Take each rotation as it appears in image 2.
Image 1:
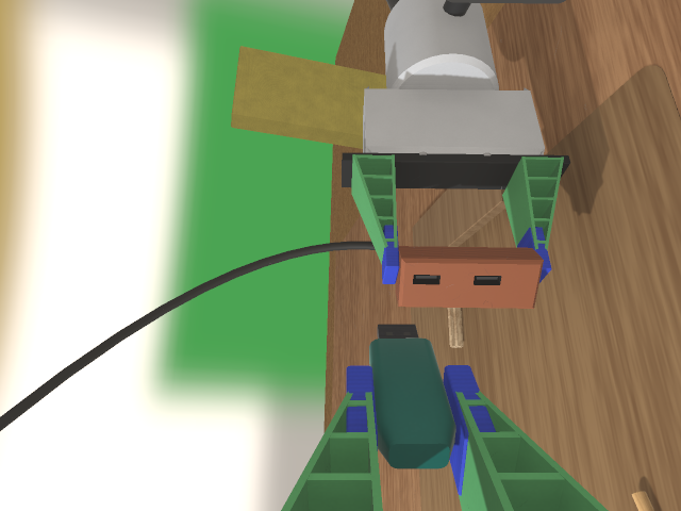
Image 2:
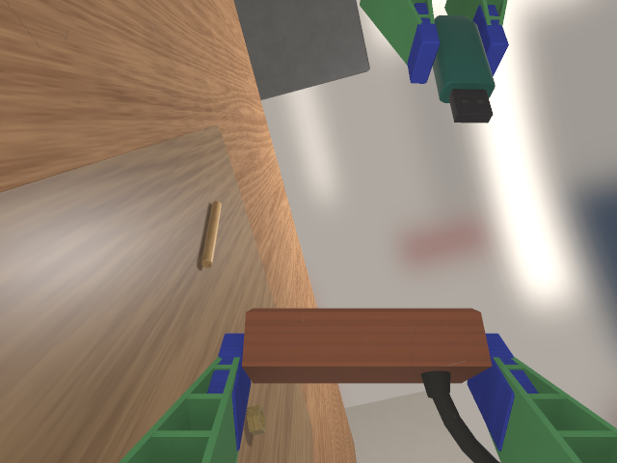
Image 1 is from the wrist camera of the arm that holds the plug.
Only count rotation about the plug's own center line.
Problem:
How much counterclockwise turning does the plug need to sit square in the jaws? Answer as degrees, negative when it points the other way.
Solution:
0
